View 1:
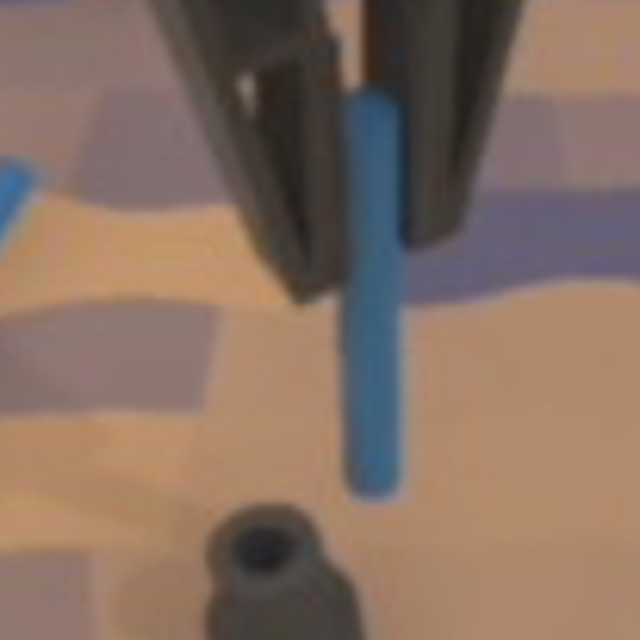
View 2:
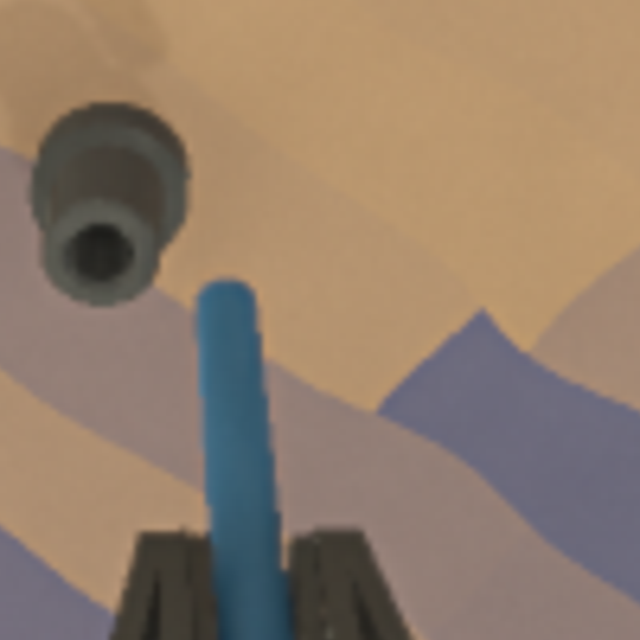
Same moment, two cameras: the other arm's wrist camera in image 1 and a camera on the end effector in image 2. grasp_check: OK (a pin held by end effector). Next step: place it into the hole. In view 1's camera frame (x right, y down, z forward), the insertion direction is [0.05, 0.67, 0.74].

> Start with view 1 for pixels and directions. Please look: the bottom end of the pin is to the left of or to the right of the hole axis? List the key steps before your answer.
Tip at (372, 476), hole at (262, 545)
Gap along the axis ≈ 3.5 mm
Pushed straight in, it lands at (377, 501)
Its miss has a component of 121.4 px to the right
Scale that way ≈ 11.51 px/mm
Offset = 121.4 / 11.51 = 10.5 mm
So: Right
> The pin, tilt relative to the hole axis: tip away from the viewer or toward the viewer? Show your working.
Tip at (372, 476)
30 mm back along its center line: (365, 250)
If it were straight, that would be at (323, 237)
The difference has a component of 20.8 px toward the viewer
At about 9.12 px/mm, that's 20.8 / 9.12 = 2.3 mm
Its rear end leans asin(2.3 / 30) = 4° that way, so its tip points away from the viewer
So: Away
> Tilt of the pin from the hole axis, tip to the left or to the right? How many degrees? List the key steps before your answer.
Tip at (372, 476)
30 mm back along its center line: (365, 250)
If it were straight, that would be at (323, 237)
The difference has a component of 37.0 px to the right
At about 12.94 px/mm, that's 37.0 / 12.94 = 2.9 mm
Its rear end leans asin(2.9 / 30) = 6° that way, so its tip points to the left
So: 6 degrees left
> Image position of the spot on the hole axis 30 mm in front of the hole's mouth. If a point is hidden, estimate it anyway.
(200, 313)
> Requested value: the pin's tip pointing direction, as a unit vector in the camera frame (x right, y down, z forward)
[-0.06, 0.64, 0.77]
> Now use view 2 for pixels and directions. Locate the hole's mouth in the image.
(100, 256)
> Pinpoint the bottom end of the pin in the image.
(225, 303)
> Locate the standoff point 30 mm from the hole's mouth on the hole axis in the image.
(67, 479)
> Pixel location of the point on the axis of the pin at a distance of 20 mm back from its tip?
(240, 475)
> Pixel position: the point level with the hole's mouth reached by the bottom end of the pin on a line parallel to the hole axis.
(226, 281)
